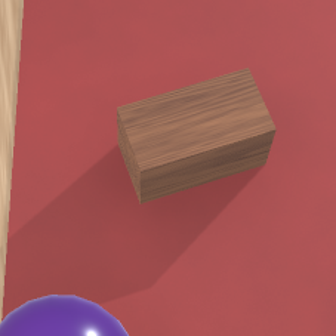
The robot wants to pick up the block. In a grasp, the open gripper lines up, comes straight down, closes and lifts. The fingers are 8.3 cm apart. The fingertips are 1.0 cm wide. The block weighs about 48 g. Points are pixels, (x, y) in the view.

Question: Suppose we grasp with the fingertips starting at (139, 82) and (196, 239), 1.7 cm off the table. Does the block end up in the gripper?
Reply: Yes
